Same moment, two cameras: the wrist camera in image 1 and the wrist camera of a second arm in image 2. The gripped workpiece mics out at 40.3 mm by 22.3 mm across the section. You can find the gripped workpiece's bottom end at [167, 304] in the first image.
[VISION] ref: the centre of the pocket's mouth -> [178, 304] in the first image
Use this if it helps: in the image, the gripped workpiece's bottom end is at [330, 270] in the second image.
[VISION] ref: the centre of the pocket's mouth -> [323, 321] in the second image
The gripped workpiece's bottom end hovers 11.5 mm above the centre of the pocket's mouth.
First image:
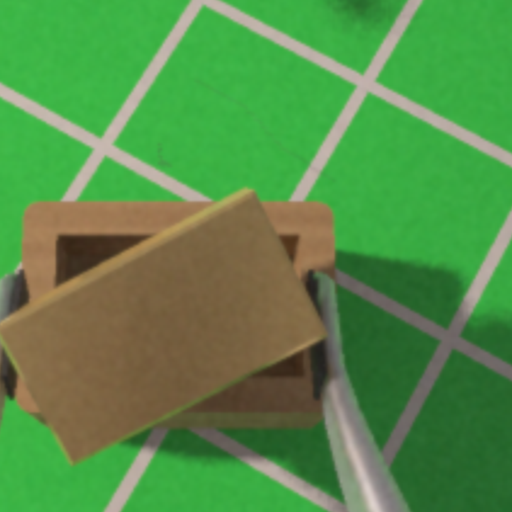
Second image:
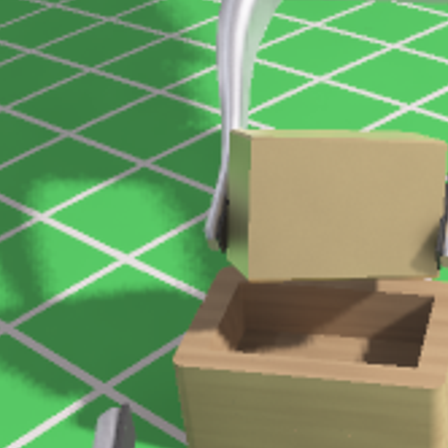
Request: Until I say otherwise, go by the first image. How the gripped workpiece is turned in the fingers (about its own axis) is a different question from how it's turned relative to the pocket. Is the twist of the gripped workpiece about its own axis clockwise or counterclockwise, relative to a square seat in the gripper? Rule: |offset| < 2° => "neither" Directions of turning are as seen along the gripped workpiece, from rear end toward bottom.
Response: Counterclockwise

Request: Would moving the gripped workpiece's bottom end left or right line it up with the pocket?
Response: Right

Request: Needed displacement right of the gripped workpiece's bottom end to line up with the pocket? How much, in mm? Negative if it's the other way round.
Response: 1.6

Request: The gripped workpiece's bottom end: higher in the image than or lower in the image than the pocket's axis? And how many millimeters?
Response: 2.9 mm lower

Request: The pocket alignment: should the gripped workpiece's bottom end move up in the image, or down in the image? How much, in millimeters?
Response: 2.9 mm up

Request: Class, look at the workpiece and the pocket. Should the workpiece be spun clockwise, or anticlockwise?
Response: clockwise

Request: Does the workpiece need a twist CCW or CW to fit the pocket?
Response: It needs a 27.7° twist CW.

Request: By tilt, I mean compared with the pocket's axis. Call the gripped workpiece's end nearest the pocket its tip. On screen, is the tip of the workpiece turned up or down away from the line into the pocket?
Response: up

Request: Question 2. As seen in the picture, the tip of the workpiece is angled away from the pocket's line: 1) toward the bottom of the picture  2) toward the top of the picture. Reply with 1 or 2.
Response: 2

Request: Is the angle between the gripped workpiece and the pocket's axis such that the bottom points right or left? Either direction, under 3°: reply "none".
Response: none
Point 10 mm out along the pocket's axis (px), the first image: [177, 289]
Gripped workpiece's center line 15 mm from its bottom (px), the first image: [164, 317]
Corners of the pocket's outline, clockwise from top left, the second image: [240, 281], [435, 296], [417, 368], [206, 349]
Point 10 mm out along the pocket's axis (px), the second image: [321, 282]
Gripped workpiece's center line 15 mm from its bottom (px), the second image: [333, 199]
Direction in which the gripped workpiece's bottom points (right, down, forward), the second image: [-0.04, 0.93, 0.36]
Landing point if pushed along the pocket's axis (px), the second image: [333, 314]
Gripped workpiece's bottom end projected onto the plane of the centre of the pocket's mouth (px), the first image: [169, 320]

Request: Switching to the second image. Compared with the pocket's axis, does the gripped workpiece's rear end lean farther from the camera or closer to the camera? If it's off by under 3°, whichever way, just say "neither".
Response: Farther
